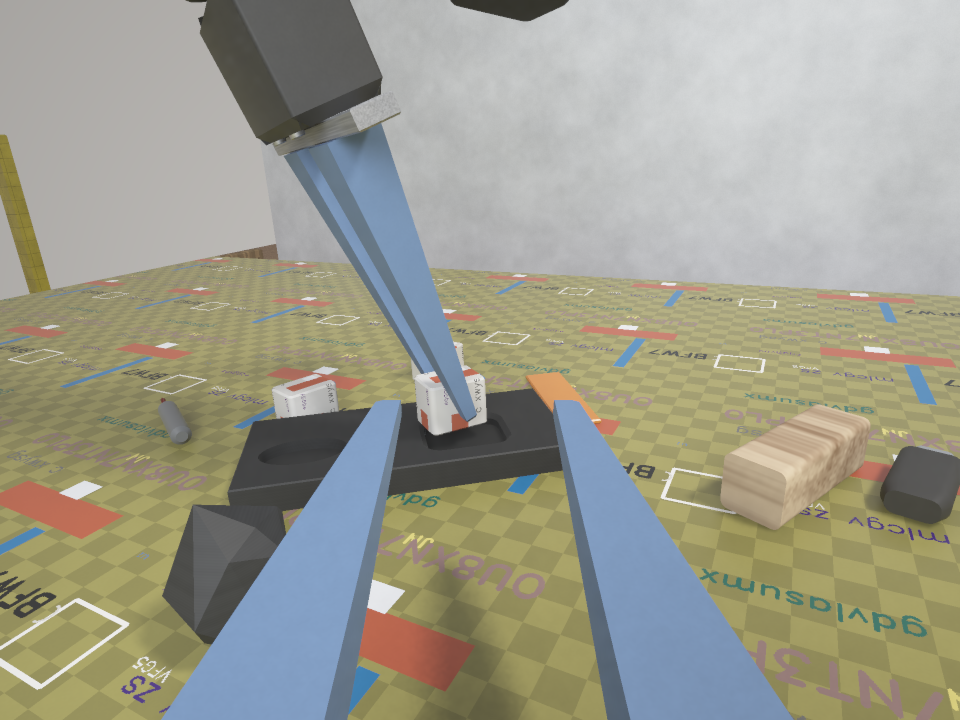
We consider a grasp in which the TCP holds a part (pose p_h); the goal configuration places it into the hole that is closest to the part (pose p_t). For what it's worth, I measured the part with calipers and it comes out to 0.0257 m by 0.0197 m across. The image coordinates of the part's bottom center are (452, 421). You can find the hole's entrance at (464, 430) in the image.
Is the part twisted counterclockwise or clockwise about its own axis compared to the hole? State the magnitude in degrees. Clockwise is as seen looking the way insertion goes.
counterclockwise, 15.5 deg
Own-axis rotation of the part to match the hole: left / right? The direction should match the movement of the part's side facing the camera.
left
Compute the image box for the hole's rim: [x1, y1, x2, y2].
[421, 412, 509, 449]
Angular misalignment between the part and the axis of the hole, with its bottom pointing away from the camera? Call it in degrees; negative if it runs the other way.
0.0
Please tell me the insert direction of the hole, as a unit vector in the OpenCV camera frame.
[0.04, 0.94, 0.33]
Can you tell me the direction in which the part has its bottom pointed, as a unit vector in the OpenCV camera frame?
[0.04, 0.94, 0.33]
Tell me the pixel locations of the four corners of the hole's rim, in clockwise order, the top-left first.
(421, 421), (494, 412), (509, 439), (429, 449)
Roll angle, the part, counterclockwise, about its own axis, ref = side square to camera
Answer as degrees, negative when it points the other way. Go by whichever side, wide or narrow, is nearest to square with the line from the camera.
23.1
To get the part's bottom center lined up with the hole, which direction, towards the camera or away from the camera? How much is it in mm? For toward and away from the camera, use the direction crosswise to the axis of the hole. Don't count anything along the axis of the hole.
towards, 4.0 mm
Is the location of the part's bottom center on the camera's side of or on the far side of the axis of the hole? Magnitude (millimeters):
far side, 4.0 mm
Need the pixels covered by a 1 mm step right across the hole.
2.3
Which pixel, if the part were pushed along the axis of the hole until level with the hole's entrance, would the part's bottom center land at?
(452, 426)
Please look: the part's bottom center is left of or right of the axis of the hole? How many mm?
left, 4.9 mm
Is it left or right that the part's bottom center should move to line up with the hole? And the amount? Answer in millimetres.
right, 4.9 mm
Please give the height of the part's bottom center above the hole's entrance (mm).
2.5 mm
